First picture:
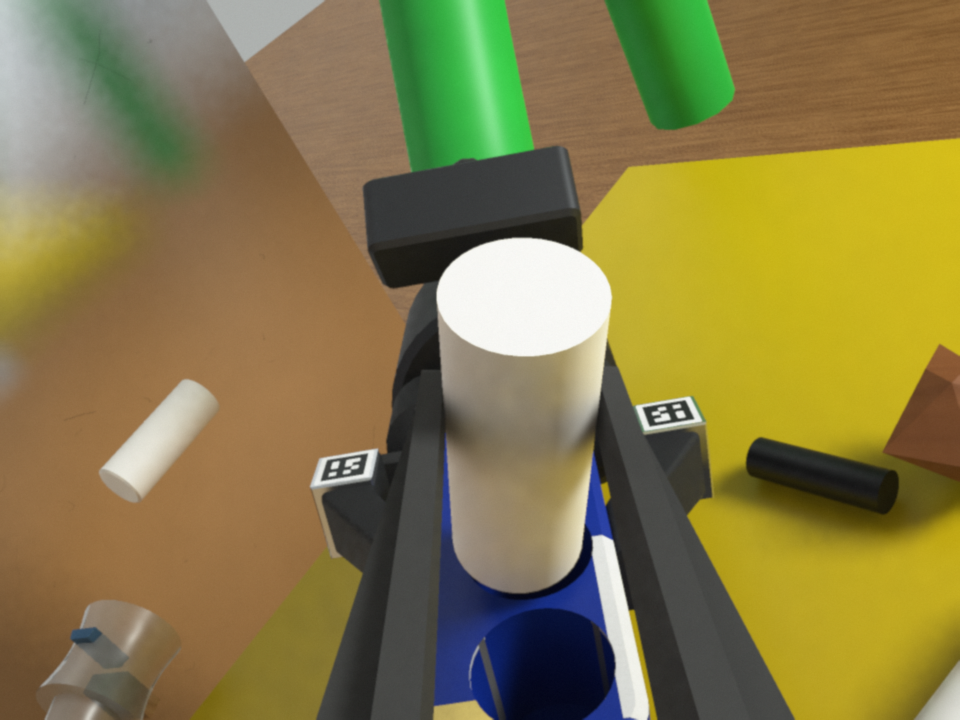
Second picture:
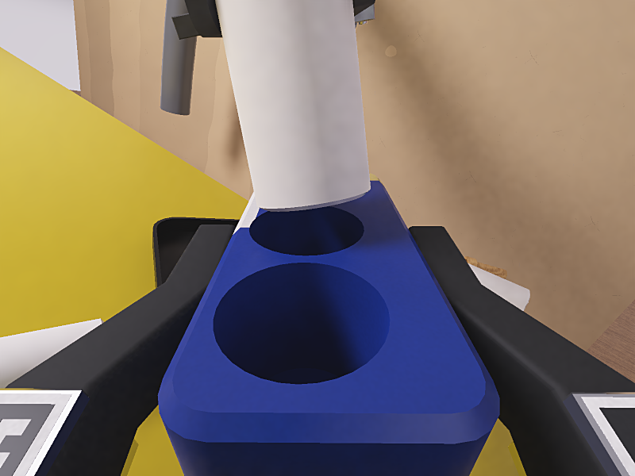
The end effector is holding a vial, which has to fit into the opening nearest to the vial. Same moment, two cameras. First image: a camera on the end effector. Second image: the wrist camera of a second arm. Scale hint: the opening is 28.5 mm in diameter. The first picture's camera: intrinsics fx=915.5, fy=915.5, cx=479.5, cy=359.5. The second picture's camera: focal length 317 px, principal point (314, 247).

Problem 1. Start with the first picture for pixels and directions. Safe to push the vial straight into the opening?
Not yet. Swing the vial's rear end 8° left and 14° farther from the camera, pivoting on its tip. Shift the vial 1.9 mm right and 1.9 mm farther from the camera. Then push it straight in.
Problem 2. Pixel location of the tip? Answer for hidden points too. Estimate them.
(517, 537)
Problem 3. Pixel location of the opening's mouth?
(528, 549)
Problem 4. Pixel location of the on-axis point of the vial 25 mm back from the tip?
(519, 467)
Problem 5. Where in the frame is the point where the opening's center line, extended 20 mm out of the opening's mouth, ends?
(514, 482)
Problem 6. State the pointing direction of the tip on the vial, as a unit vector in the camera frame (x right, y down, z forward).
[0.01, 0.69, 0.72]
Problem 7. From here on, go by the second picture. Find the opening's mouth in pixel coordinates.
(306, 226)
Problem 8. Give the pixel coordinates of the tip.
(313, 199)
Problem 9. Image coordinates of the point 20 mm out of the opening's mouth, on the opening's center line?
(306, 143)
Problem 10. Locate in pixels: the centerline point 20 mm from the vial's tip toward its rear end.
(300, 112)
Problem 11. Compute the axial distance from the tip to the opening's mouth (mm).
6.2
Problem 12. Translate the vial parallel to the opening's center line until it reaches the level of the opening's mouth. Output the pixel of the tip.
(313, 222)
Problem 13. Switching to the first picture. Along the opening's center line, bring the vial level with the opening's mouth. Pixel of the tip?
(521, 557)
